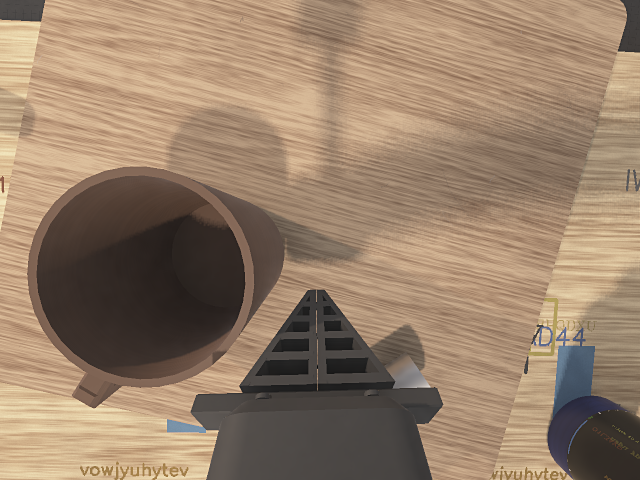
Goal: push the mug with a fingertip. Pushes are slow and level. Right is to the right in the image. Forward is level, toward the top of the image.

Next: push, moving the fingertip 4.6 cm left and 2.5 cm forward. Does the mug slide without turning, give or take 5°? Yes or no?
No
